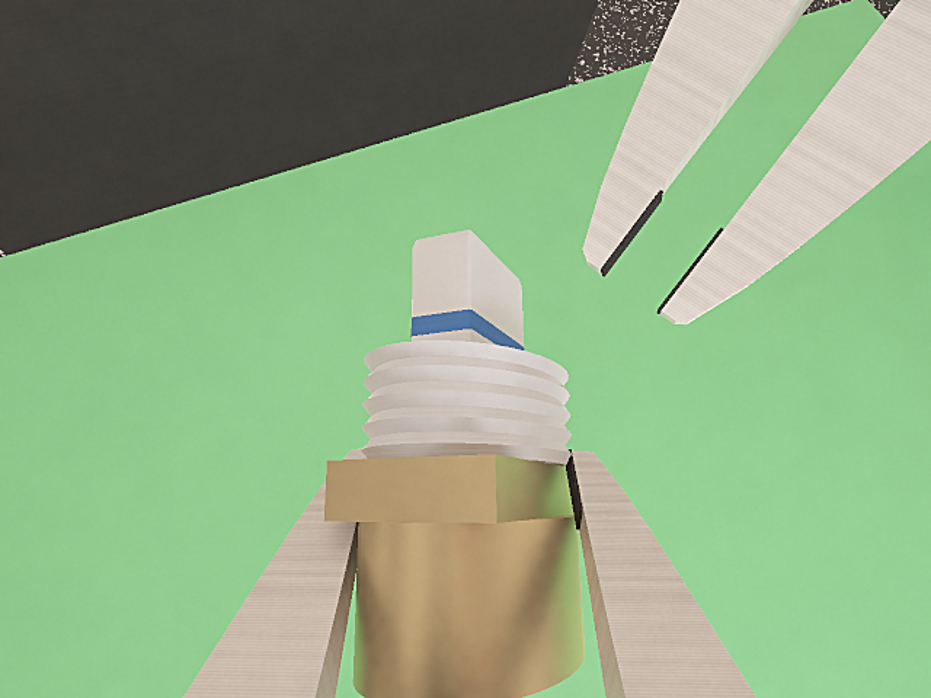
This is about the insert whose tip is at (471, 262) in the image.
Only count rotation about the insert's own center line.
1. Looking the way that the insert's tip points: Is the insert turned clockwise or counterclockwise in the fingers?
Counterclockwise

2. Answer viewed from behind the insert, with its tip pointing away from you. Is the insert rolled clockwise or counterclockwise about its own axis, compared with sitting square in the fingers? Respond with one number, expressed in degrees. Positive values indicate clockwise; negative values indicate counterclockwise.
-23
